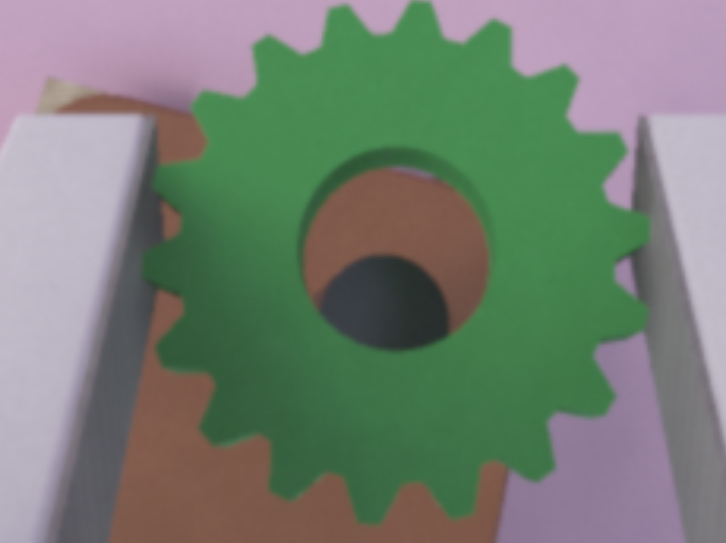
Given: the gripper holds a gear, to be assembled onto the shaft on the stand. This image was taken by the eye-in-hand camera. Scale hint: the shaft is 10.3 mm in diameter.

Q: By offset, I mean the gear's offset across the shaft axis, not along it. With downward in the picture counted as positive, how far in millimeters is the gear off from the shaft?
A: -3 mm

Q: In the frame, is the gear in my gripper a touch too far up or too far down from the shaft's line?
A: up

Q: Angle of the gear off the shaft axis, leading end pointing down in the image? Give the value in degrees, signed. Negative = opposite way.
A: -1

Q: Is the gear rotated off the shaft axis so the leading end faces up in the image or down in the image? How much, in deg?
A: 1 degree up

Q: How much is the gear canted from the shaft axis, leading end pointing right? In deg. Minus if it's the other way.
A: 10

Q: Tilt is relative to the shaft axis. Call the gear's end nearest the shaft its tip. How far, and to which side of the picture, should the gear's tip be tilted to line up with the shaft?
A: 10° to the left

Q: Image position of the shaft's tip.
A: (384, 322)

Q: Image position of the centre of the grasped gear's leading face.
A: (396, 261)

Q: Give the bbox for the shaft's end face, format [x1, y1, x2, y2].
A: [318, 254, 449, 392]

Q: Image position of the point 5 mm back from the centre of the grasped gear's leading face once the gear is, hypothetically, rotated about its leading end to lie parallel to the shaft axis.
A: (409, 251)

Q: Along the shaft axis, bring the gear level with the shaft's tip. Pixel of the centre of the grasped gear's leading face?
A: (370, 281)
